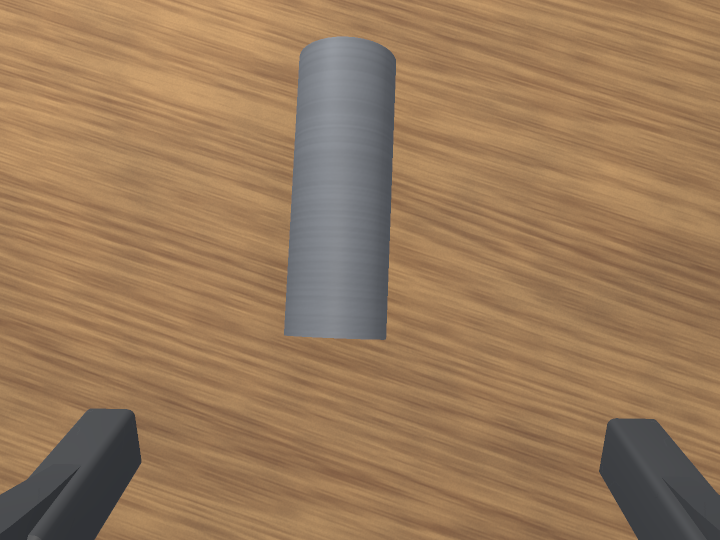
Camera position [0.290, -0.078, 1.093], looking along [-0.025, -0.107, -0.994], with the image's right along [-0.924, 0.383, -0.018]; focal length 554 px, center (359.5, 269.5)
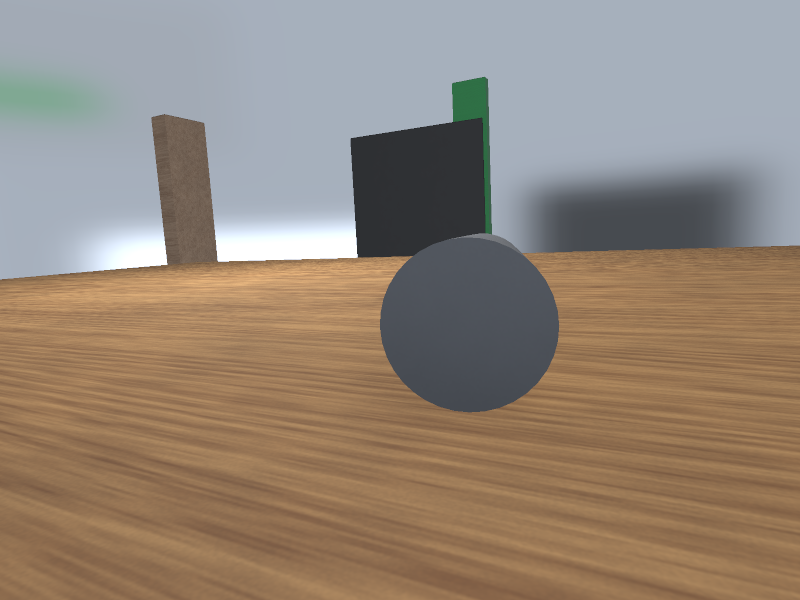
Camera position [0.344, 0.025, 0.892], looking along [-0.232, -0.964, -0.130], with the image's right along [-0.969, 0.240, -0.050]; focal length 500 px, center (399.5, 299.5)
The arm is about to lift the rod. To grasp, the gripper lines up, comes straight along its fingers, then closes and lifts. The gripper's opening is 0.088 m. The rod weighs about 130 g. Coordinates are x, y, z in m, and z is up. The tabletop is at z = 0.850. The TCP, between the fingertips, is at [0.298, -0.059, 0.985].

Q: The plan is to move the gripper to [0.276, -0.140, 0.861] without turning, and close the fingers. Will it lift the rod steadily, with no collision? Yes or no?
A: Yes
